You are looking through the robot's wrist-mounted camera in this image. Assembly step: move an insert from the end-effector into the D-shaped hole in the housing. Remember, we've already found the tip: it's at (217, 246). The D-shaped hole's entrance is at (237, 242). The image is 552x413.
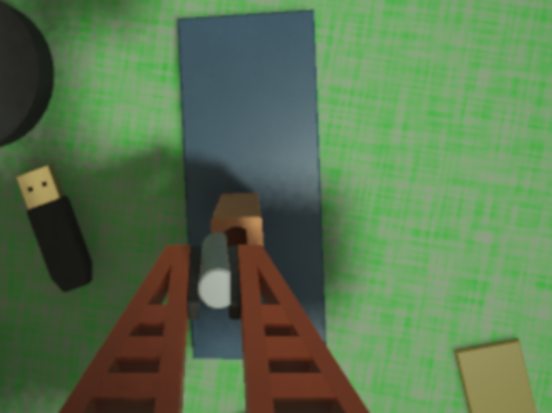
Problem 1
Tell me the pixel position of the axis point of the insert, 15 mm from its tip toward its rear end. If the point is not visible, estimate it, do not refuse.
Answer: (217, 268)
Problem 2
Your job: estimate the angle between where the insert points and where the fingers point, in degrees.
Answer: 31
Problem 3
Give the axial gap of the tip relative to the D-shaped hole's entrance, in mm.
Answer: 3.4
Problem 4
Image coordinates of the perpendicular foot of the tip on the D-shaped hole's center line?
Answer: (236, 246)
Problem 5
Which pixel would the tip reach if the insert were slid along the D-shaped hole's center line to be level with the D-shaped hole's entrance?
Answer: (218, 242)
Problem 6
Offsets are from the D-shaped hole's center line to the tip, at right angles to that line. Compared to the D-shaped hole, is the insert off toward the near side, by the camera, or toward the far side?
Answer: Toward the far side, 0.8 mm.
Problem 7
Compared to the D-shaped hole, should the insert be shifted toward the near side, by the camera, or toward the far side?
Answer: Toward the near side, 0.8 mm.
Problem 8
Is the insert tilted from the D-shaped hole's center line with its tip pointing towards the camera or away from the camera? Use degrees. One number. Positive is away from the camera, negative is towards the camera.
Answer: 1
